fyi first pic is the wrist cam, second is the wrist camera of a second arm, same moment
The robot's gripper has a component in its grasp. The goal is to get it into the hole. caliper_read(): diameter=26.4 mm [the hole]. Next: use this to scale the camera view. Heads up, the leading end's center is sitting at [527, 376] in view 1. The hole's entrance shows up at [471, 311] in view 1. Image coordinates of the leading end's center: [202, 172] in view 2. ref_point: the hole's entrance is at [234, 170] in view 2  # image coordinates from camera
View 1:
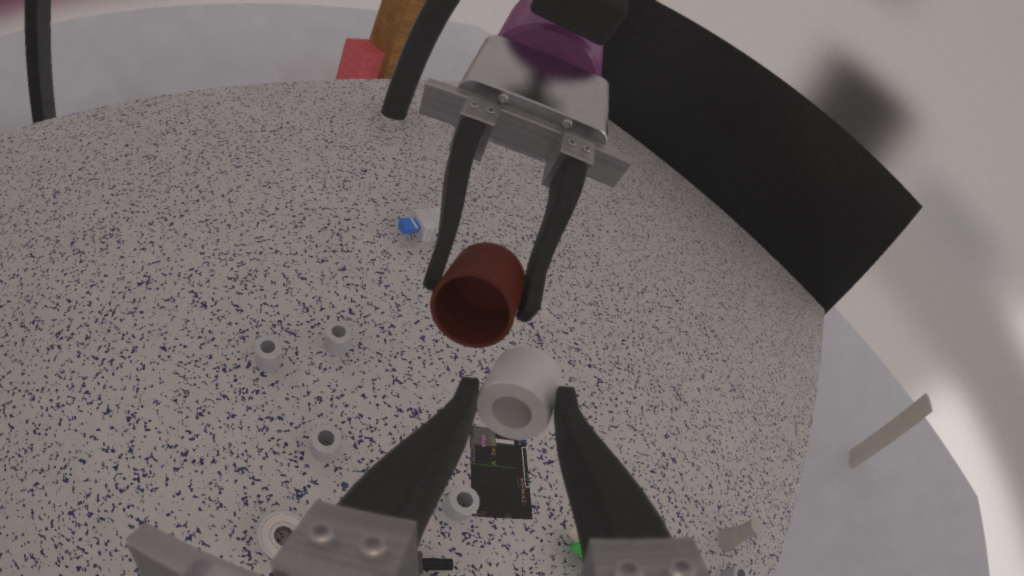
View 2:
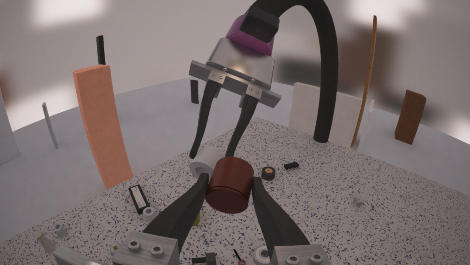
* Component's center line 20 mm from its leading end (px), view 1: [512, 411]
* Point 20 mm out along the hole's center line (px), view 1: [455, 343]
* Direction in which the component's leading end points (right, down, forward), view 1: [0.27, -0.39, 0.88]
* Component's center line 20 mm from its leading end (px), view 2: [211, 157]
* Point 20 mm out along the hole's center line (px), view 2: [239, 152]
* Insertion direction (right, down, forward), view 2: [-0.20, 0.61, -0.77]
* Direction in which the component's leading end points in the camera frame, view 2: [-0.32, 0.57, -0.76]
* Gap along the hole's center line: 2.8 mm
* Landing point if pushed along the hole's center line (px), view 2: [201, 175]
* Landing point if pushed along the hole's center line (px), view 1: [528, 371]
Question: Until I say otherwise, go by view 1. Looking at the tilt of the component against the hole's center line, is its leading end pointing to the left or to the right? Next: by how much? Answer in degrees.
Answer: Right, 7 degrees
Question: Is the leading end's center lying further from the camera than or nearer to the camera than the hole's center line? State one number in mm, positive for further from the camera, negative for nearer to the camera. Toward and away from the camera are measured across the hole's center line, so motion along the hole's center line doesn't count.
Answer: 16.9
